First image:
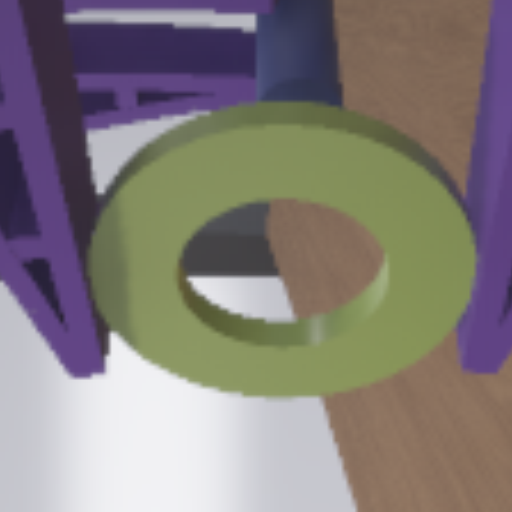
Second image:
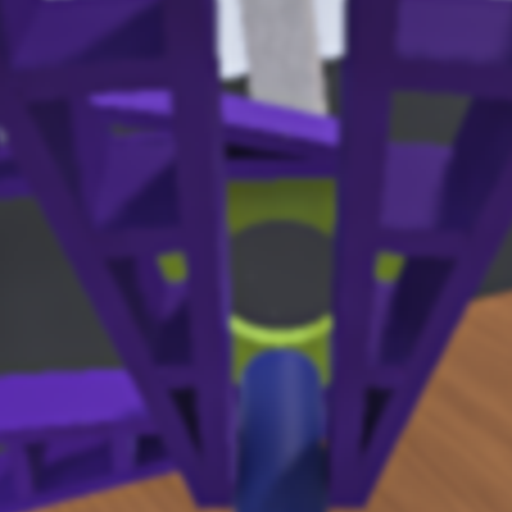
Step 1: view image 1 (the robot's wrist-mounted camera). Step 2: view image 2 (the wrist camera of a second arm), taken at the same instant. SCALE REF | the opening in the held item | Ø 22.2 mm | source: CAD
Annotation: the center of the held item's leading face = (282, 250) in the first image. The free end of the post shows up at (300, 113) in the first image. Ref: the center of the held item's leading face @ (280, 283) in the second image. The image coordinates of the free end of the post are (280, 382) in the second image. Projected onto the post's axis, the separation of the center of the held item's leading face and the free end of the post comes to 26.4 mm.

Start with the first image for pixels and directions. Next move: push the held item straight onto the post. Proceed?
Yes. It's lined up and straight, so slide it straight on.

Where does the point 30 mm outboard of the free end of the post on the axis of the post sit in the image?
(307, 273)

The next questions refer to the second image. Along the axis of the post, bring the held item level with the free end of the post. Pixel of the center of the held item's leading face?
(280, 366)

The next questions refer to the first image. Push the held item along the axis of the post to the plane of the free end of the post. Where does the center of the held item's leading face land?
(278, 113)

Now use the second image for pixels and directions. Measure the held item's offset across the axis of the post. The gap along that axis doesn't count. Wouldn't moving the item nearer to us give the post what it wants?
No

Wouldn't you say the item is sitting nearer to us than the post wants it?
Yes
